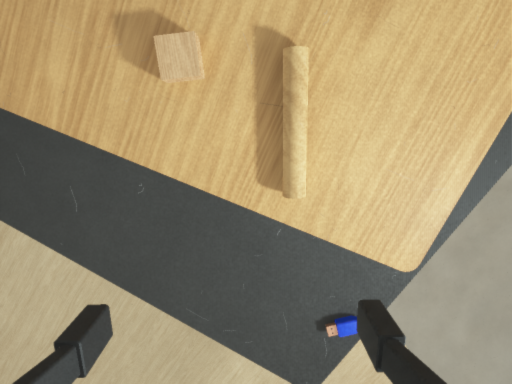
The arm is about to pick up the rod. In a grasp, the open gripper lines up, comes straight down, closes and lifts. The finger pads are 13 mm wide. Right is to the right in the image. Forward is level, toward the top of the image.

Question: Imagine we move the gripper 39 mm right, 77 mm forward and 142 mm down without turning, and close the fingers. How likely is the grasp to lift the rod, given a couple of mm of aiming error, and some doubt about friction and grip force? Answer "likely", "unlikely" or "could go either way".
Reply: likely
